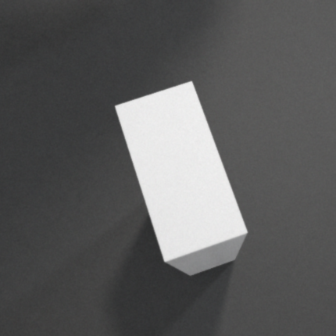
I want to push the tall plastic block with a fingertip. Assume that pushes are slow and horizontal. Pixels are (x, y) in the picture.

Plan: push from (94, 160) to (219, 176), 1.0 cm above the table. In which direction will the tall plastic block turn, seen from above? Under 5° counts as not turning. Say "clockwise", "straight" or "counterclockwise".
clockwise

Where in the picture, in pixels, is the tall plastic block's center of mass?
(190, 203)
